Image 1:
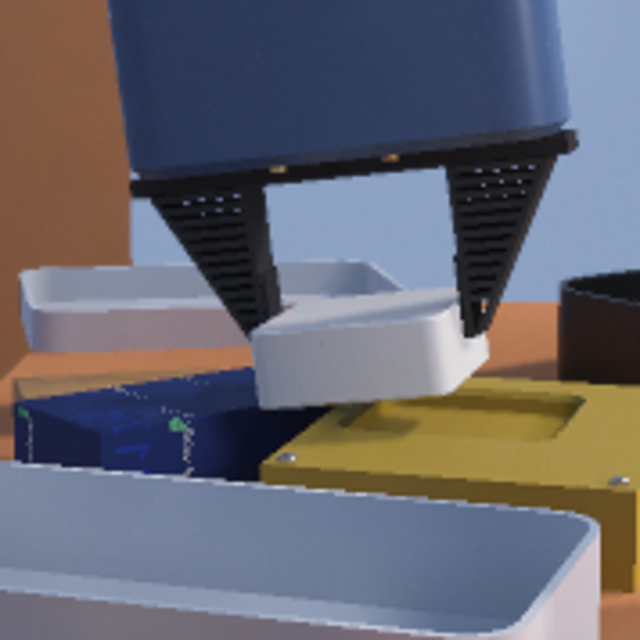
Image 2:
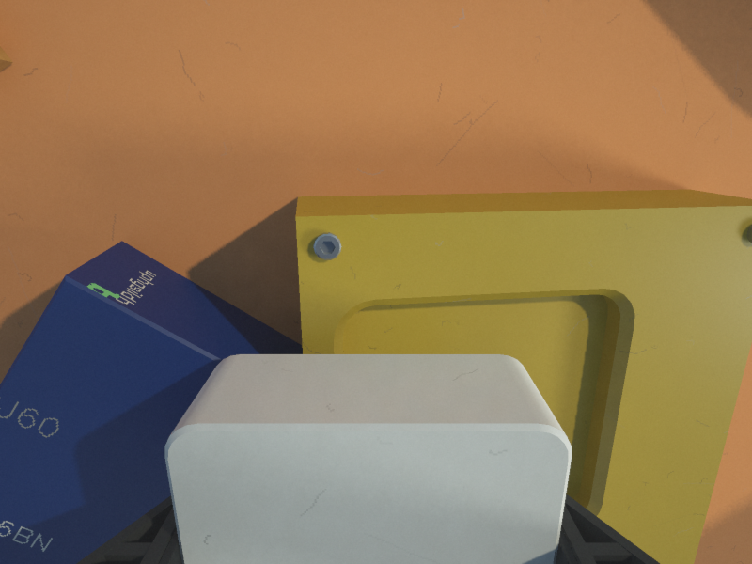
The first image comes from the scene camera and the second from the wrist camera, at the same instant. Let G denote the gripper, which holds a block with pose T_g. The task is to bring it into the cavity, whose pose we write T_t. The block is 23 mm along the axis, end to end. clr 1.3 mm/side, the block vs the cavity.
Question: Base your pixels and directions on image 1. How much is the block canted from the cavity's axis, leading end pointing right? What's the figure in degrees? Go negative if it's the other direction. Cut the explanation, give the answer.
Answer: 8
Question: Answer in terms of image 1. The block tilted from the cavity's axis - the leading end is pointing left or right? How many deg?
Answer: right, 8°
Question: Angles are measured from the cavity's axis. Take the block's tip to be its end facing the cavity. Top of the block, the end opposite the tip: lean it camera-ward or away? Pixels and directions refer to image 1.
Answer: Camera-ward
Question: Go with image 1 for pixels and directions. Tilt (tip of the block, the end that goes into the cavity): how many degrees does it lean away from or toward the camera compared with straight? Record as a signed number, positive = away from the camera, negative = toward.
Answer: -2°
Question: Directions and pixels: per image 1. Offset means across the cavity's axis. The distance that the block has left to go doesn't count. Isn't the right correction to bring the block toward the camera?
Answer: Yes
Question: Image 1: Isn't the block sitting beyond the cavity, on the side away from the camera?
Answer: Yes
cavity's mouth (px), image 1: (465, 411)
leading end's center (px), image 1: (377, 383)
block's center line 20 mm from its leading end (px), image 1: (368, 317)
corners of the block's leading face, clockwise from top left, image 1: (257, 410), (314, 371), (489, 357), (447, 396)
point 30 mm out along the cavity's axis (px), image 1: (466, 311)
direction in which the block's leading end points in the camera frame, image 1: [0.12, 0.99, 0.08]
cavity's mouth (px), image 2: (482, 431)
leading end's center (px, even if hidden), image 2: (370, 483)
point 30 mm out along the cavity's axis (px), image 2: (547, 542)
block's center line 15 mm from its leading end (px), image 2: (369, 544)
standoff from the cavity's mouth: 7.7 mm
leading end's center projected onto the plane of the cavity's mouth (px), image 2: (366, 458)
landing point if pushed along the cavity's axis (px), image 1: (376, 408)
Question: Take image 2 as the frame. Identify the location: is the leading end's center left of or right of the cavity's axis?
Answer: left
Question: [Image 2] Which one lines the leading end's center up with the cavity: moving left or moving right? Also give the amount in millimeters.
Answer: right, 26.0 mm
